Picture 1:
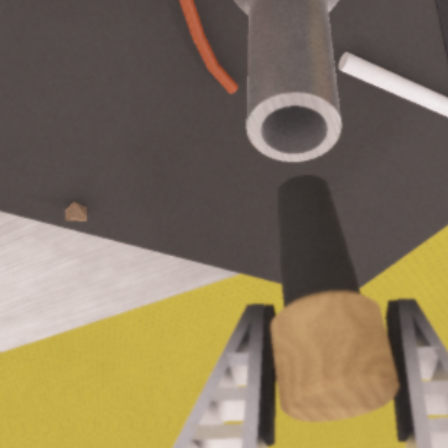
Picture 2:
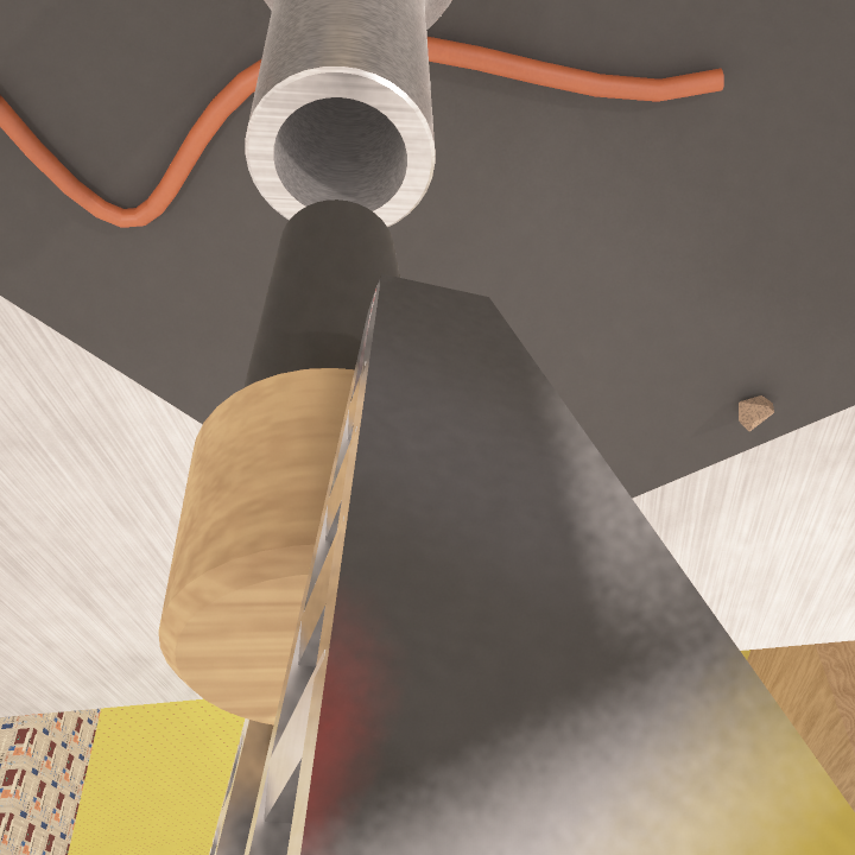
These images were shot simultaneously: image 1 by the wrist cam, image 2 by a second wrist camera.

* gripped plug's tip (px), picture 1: [302, 192]
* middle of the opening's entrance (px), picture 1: [294, 131]
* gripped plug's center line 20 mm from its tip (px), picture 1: [319, 283]
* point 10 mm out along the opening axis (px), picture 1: [296, 167]
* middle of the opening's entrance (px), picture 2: [340, 160]
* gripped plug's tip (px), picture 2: [337, 251]
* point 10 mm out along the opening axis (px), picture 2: [337, 218]
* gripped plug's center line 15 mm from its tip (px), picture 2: [335, 357]
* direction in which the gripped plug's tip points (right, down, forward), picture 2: [-0.07, -0.70, 0.71]
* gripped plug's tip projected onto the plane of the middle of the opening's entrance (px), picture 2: [343, 152]
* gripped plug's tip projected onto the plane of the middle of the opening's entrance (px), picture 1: [299, 130]
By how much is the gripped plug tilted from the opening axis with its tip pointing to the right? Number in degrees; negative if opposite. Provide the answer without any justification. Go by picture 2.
-1
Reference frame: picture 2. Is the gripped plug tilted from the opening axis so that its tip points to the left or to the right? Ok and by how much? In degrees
left, 1°
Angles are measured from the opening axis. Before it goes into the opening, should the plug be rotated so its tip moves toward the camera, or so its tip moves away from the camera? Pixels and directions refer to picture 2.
It should be rotated so its tip moves toward the camera.
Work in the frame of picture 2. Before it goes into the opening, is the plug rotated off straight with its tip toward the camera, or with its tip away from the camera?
It's rotated with its tip away from the camera.
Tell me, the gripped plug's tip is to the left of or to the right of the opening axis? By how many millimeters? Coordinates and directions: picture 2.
right, 0.2 mm
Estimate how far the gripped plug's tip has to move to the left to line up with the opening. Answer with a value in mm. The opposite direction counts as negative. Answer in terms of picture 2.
0.2
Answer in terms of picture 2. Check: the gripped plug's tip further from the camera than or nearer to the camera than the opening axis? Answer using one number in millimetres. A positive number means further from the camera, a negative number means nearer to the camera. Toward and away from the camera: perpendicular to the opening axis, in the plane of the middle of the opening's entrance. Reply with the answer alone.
-1.0
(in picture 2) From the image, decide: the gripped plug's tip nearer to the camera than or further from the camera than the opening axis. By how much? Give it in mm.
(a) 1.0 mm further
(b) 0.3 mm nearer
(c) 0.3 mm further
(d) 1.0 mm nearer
d
